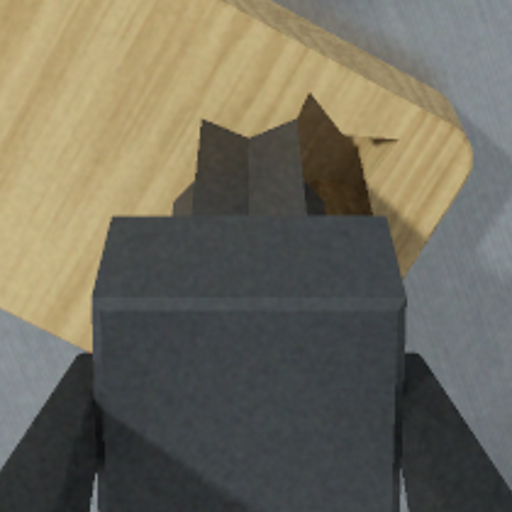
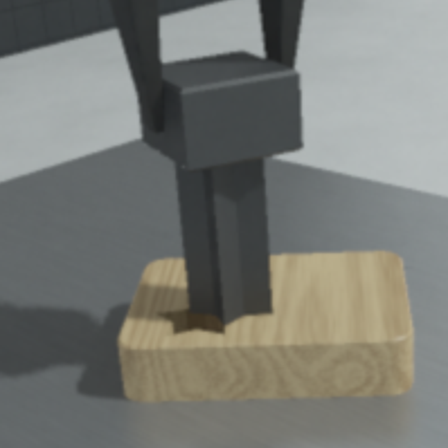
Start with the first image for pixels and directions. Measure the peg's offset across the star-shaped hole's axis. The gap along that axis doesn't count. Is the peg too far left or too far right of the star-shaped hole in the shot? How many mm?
Left, 10.9 mm

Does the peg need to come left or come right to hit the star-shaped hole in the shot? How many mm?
Right, 10.9 mm
